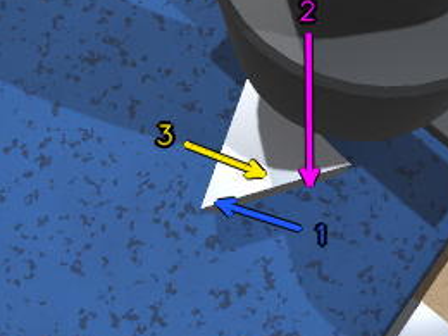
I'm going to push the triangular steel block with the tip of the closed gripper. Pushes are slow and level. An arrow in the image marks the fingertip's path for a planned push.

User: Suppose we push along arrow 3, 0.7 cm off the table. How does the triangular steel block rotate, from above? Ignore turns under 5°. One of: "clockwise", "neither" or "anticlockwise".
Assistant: anticlockwise
